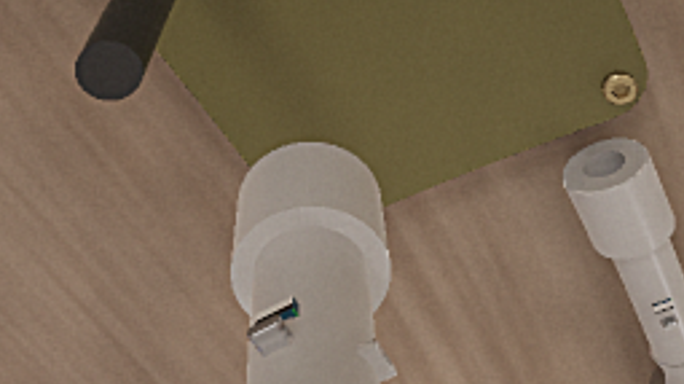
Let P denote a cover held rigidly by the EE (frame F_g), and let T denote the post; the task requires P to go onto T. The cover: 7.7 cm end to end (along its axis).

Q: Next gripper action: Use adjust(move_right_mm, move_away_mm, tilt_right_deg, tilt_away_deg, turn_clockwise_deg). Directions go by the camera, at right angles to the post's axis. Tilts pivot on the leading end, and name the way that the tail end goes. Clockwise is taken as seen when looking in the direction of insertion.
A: adjust(-23.2, -10.9, -1, 5, 0)
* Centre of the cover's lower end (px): [309, 203]
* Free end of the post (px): [108, 71]
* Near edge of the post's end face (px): [113, 41]
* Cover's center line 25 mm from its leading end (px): [311, 336]
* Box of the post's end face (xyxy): [74, 41, 143, 100]
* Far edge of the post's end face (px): [104, 100]
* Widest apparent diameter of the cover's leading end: 142 px
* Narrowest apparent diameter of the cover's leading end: 120 px
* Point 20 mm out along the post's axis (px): [63, 172]

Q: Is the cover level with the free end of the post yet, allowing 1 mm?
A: Yes
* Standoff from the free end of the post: 0.8 mm
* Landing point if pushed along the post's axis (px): [309, 199]
